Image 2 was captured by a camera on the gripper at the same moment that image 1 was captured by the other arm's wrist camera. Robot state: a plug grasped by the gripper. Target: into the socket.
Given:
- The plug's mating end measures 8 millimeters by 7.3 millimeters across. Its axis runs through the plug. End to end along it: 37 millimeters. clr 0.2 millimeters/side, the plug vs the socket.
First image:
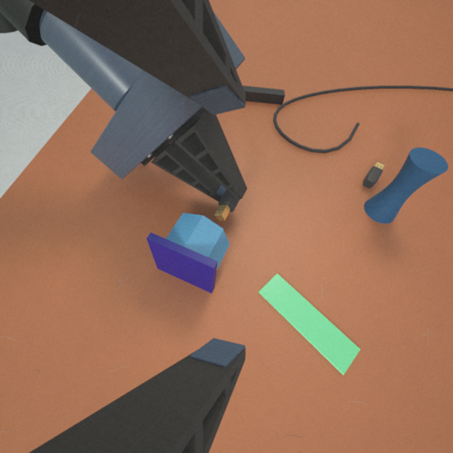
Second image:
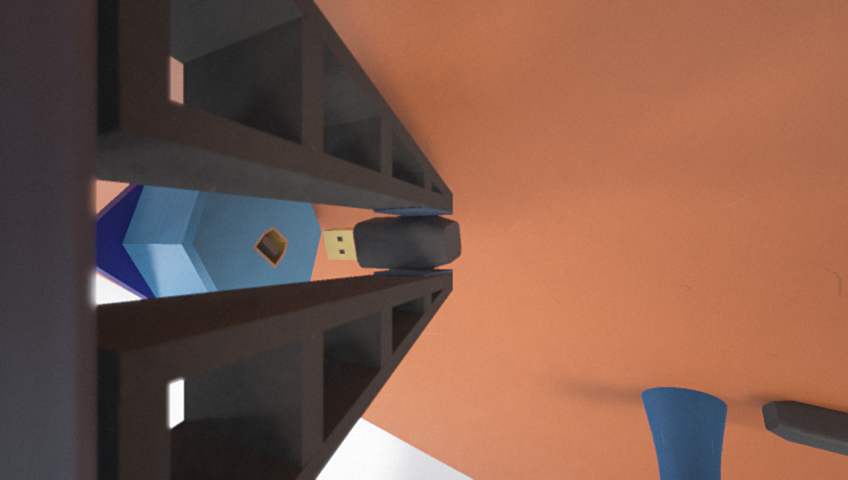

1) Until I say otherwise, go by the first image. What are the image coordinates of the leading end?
(220, 217)
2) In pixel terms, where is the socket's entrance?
(207, 232)
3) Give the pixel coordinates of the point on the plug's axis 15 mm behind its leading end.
(227, 205)
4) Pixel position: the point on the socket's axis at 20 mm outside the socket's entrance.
(217, 213)
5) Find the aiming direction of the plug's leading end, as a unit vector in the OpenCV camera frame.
[-0.40, 0.75, -0.52]
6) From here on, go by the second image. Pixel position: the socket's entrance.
(272, 245)
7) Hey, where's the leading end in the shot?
(333, 241)
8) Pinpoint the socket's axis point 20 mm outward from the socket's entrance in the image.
(323, 246)
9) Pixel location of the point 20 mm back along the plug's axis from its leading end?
(393, 241)
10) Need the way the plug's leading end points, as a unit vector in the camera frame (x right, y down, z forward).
[-0.88, 0.00, 0.47]
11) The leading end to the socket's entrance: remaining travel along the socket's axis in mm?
19.5 mm
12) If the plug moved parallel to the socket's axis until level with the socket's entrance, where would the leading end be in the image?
(285, 241)
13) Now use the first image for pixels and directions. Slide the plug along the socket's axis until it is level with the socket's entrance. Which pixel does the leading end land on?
(210, 235)
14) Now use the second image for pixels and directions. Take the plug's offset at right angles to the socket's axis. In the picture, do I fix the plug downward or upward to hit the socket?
Fix it downward in the picture.
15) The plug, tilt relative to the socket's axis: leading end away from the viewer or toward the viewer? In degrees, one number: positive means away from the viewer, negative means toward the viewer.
0
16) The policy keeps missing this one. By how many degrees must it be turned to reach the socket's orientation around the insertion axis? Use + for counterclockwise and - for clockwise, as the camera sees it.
36°
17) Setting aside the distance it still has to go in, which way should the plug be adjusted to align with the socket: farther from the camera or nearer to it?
Nearer
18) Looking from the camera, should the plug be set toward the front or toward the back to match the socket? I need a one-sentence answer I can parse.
It should be set toward the front.
